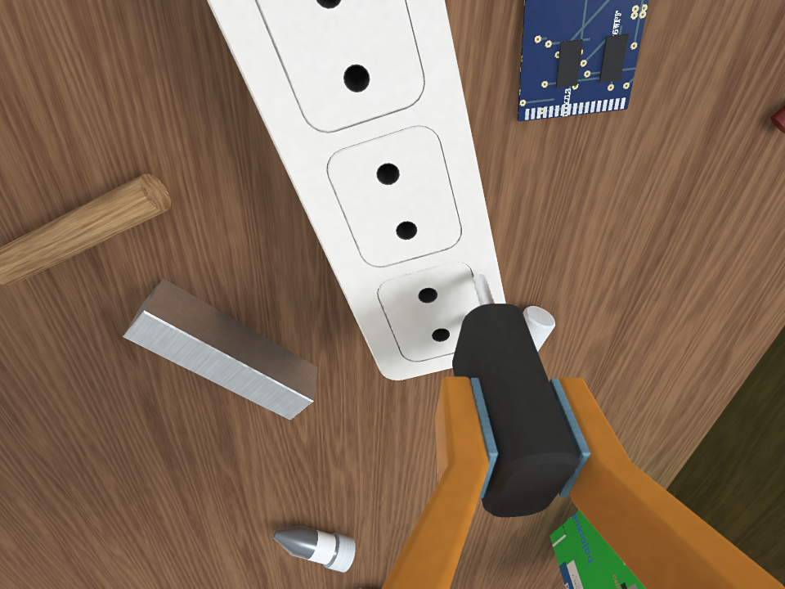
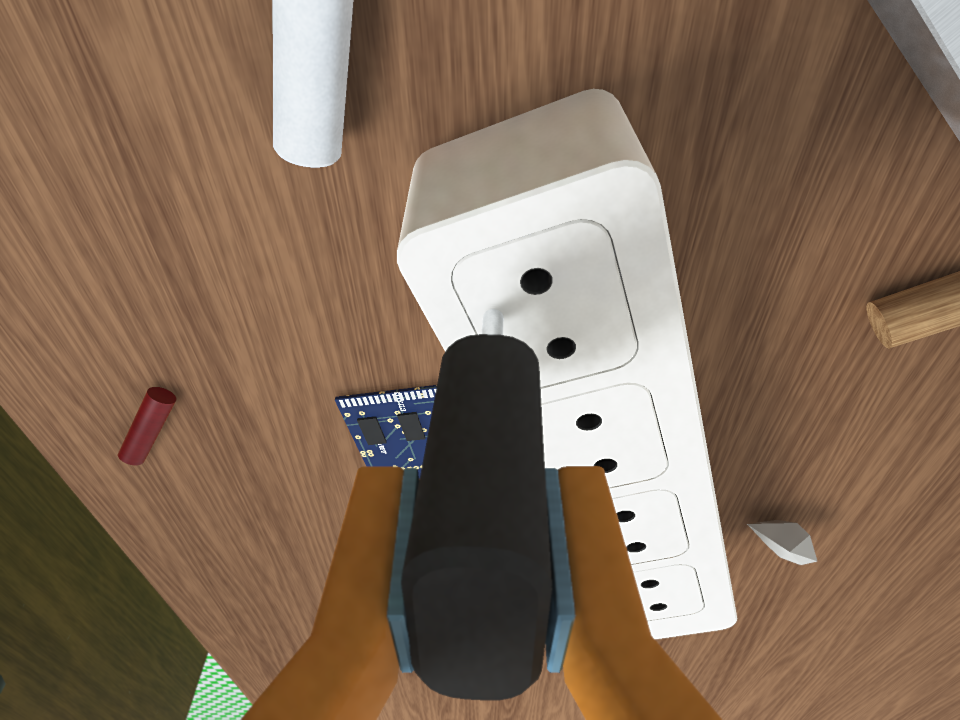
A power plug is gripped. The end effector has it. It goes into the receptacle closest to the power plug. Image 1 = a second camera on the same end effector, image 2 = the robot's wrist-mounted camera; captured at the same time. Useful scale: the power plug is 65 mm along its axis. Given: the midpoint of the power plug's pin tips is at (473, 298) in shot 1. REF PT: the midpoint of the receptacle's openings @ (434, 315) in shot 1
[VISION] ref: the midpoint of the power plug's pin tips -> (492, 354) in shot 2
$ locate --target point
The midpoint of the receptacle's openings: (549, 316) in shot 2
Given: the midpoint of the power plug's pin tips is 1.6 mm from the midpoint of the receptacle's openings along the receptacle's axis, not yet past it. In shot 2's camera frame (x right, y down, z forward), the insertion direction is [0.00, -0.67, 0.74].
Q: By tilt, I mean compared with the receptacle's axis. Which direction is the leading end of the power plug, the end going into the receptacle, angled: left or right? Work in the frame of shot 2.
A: right
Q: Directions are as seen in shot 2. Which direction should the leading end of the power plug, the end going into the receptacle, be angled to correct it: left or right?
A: left
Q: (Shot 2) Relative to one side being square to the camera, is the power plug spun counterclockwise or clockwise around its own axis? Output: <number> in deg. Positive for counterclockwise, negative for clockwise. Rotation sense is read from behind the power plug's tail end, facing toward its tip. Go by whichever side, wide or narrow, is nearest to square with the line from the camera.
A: 2
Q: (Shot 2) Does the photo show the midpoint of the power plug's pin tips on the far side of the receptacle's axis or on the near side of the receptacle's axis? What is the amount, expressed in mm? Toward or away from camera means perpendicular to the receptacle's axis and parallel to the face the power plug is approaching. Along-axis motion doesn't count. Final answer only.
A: 8 mm to the far side
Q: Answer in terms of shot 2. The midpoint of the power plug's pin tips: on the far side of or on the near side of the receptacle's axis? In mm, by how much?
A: 8 mm to the far side
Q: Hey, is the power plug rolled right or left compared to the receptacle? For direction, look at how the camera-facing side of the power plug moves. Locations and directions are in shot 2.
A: Right
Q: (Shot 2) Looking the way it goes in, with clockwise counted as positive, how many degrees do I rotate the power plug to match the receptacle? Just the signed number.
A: -20
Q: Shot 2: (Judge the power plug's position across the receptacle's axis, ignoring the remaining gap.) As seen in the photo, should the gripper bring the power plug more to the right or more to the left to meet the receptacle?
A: It should bring it more to the right.
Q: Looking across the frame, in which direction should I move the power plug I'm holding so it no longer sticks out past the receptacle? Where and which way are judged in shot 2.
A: To the right.
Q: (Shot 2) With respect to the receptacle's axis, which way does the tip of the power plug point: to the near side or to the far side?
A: Far side
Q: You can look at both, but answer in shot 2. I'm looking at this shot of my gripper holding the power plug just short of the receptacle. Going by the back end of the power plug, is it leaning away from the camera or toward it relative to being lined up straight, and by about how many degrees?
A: Toward the camera, 8°
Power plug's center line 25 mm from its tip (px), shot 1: (490, 358)
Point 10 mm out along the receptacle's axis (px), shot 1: (438, 335)
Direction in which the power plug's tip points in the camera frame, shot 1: [-0.09, -0.70, 0.70]
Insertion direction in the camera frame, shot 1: [-0.05, -0.60, 0.80]
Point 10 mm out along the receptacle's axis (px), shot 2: (553, 347)
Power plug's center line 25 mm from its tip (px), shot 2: (488, 431)
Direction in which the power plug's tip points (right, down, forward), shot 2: [0.05, -0.57, 0.82]
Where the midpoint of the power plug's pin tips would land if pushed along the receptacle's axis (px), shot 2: (492, 349)
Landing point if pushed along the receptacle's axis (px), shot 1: (472, 295)
